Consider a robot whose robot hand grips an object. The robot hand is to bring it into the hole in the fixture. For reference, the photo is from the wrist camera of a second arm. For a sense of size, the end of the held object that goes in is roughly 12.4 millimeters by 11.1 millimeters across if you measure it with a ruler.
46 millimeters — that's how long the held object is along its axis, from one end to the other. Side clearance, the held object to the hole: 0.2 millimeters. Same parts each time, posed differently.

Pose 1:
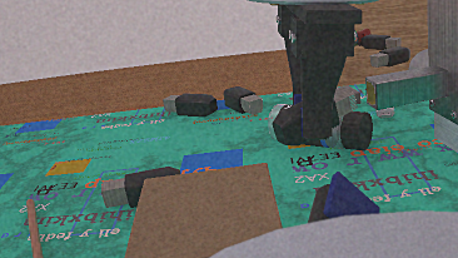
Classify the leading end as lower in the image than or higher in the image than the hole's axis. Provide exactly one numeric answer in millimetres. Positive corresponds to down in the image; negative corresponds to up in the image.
0.8
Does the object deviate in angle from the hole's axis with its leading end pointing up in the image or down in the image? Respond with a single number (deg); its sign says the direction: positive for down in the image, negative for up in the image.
-13
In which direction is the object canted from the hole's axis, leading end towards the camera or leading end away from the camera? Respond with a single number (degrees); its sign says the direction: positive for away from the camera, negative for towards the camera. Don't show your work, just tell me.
11
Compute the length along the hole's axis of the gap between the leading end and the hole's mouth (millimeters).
13.4 mm

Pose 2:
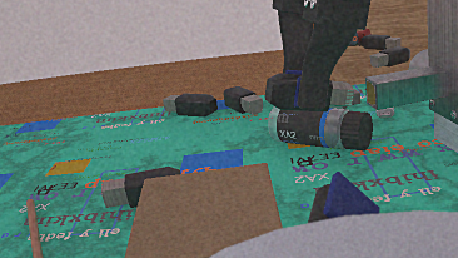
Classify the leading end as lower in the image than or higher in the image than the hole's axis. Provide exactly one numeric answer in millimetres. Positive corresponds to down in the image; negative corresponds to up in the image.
-1.3
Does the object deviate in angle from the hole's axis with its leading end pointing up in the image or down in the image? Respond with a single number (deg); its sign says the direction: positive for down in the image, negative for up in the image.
12
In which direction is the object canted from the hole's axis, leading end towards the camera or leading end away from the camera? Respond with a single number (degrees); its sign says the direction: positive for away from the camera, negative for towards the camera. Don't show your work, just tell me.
8
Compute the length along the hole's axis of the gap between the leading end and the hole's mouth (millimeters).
13.3 mm

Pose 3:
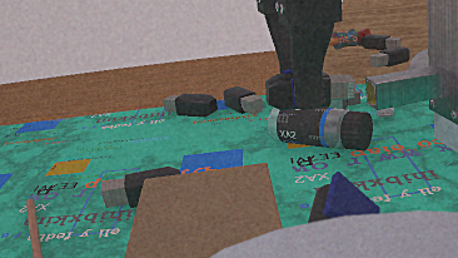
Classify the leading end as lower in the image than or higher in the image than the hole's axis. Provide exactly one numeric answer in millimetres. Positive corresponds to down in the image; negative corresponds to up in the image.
-5.2
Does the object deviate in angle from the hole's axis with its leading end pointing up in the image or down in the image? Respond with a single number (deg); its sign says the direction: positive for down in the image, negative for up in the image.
6
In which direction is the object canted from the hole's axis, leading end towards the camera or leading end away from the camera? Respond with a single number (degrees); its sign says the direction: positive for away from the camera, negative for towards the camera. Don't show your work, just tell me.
-1
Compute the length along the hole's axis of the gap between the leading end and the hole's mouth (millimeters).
12.3 mm

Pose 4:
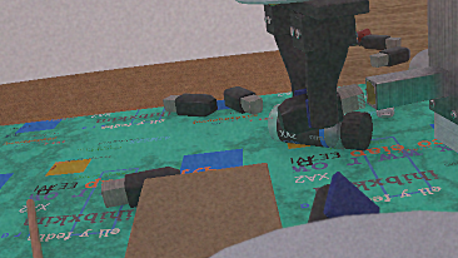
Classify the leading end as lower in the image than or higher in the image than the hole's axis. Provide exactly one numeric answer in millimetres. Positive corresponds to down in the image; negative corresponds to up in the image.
0.8
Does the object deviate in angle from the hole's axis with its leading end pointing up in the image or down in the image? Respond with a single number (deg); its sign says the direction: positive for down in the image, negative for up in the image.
-5
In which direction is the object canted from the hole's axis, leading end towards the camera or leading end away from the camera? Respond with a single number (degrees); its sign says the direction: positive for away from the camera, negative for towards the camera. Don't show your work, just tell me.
-2
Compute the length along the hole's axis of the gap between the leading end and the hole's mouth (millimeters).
7.1 mm

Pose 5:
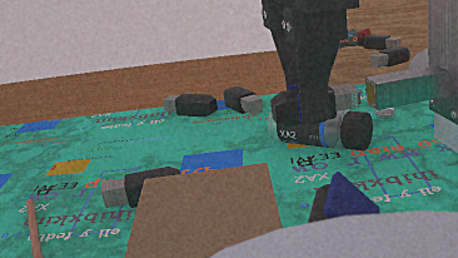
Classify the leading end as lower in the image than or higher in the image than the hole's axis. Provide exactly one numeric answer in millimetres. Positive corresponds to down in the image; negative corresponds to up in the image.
0.0
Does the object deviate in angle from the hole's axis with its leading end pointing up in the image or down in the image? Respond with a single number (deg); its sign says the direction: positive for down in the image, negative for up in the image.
0
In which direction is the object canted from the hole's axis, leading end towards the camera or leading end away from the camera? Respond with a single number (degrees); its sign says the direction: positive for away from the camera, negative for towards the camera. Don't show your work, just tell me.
0
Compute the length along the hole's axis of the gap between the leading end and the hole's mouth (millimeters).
9.8 mm

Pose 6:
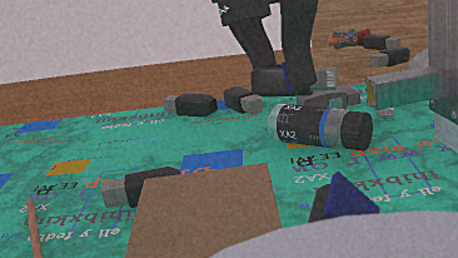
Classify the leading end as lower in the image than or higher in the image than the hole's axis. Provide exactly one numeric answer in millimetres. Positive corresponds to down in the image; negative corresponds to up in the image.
-11.4
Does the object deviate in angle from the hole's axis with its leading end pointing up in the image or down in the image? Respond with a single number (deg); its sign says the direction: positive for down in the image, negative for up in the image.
8
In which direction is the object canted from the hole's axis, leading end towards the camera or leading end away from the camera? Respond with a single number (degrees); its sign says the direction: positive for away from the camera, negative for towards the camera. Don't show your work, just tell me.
-26
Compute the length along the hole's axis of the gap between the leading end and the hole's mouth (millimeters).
19.7 mm

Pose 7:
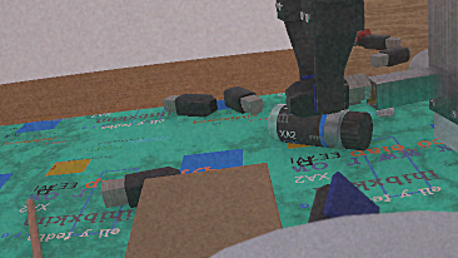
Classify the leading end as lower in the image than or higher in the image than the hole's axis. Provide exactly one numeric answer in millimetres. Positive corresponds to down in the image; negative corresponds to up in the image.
-4.0
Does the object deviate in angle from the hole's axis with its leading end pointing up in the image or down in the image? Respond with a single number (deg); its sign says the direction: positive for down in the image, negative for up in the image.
0
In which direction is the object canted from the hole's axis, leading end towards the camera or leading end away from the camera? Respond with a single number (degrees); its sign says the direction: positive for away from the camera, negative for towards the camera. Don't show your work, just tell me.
-2
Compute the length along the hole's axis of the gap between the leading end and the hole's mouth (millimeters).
0.4 mm

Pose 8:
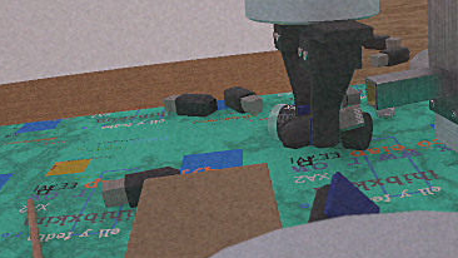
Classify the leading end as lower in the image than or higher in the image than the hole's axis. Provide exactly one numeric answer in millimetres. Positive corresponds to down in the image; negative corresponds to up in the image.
10.5
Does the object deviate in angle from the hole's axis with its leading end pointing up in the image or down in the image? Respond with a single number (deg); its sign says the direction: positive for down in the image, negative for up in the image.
-5
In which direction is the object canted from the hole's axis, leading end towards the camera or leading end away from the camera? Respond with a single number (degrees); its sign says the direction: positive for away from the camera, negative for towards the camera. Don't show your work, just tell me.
-17
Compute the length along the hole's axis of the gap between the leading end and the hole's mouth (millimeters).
7.4 mm
